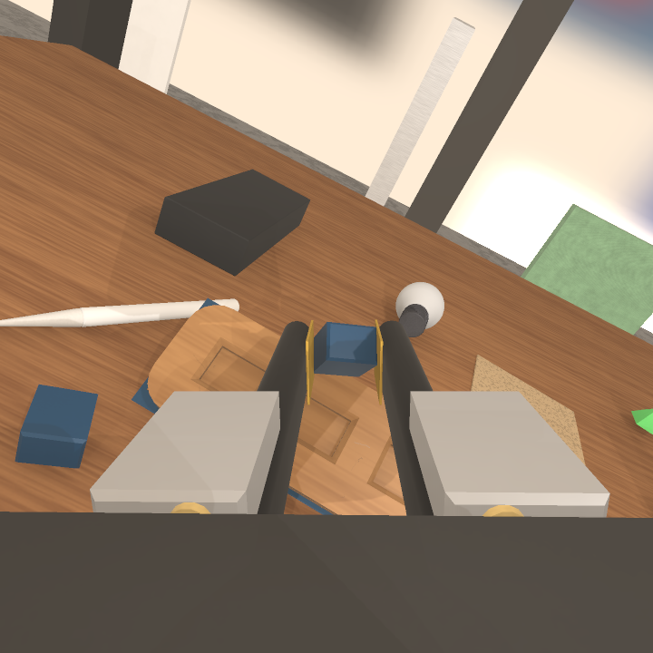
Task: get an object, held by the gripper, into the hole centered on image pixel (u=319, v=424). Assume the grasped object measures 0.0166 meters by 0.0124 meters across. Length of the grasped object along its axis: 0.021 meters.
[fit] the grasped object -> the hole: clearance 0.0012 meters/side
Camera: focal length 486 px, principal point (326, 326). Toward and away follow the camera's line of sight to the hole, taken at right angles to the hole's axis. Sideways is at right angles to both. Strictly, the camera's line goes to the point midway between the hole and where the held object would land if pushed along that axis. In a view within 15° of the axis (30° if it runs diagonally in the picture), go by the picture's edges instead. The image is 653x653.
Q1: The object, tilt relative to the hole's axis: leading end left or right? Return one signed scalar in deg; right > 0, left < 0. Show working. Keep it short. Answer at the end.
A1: Leading end at (335, 358)
20 mm back along its center line: (352, 343)
If it were straight, that would be at (345, 338)
The difference has a component of 8.7 px right
At about 3.22 px/mm, that's 8.7 / 3.22 = 2.7 mm
Its back end leans asin(2.7 / 20) = 8° that way, so its leading end points left
So: -8
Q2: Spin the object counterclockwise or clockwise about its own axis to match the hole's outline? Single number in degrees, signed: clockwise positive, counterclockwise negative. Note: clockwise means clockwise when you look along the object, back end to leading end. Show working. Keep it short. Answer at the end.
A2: Across its leading end, its midline runs from (334, 373) to (335, 343)
Matched to the hole, that would run from (327, 370) to (342, 345)
So it's rolled about 28° counterclockwise
So: 28
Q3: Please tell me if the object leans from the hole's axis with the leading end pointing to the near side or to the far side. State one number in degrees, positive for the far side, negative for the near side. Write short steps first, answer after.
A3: Leading end at (335, 358)
20 mm back along its center line: (352, 343)
If it were straight, that would be at (345, 338)
The difference has a component of 0.4 px to the near side
At about 2.96 px/mm, that's 0.4 / 2.96 = 0.1 mm
Its back end leans asin(0.1 / 20) = 0° that way
So: 0
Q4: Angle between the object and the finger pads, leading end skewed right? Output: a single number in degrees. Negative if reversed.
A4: -17
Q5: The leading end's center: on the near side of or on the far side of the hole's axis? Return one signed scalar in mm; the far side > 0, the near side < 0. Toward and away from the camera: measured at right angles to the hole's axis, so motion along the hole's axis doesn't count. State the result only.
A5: 20.5
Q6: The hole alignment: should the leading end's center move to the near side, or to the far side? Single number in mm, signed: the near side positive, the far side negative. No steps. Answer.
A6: 20.5
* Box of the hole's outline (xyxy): [285, 392, 352, 456]
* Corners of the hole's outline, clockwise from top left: (306, 392), (352, 419), (332, 456), (285, 428)
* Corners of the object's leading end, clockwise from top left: (314, 341), (355, 345), (355, 374), (314, 371)
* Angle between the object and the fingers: 36°
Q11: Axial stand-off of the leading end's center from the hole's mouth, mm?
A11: Hard to tell when looking along the axis: about 0 to 14 mm. A side view would settle it.
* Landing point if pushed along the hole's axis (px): (330, 366)
